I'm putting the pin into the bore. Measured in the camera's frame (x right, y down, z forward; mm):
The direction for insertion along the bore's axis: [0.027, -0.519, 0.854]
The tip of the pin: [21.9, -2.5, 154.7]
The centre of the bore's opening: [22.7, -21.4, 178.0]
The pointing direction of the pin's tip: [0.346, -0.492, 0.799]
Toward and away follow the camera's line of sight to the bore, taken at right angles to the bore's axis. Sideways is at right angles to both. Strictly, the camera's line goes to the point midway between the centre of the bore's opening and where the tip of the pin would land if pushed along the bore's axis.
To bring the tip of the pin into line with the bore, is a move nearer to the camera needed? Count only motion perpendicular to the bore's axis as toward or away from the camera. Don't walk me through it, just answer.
yes
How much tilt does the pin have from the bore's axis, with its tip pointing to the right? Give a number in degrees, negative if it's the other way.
18
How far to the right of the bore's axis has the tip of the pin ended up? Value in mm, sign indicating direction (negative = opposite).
-0.9
